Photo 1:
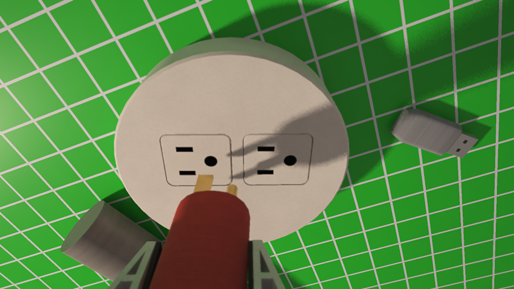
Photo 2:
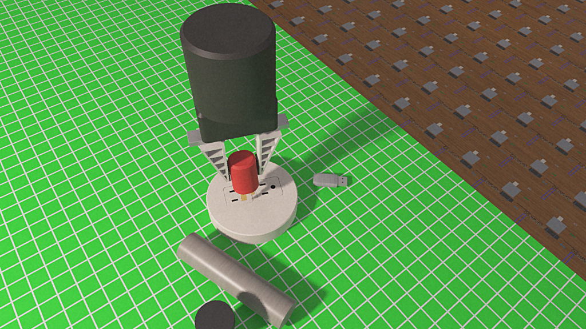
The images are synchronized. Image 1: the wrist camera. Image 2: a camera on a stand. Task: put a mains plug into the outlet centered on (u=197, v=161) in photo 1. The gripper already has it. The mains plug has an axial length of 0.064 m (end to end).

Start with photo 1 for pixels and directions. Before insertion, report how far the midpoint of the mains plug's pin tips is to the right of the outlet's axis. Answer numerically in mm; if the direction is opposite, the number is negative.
11.1

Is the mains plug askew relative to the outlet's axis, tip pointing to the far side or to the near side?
far side

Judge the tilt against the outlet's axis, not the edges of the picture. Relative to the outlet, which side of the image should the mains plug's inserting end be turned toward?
Left

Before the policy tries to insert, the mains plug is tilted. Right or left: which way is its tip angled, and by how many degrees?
Right, 3 degrees

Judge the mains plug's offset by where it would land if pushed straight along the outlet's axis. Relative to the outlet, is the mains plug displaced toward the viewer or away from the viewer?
Away from the viewer

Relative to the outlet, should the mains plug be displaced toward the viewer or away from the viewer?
Toward the viewer
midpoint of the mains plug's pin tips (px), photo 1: [218, 187]
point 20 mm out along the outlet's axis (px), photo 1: [191, 190]
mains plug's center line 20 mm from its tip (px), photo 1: [212, 219]
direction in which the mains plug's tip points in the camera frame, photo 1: [0.01, -0.48, 0.88]
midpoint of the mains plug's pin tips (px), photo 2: [247, 194]
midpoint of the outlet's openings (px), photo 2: [238, 194]
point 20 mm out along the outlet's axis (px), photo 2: [236, 184]
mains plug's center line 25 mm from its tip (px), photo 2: [245, 181]
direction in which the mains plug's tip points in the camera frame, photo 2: [0.02, 0.63, 0.77]
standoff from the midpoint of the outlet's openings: 8.5 mm
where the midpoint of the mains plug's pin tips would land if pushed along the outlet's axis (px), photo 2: [248, 198]
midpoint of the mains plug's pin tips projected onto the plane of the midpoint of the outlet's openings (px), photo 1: [220, 176]
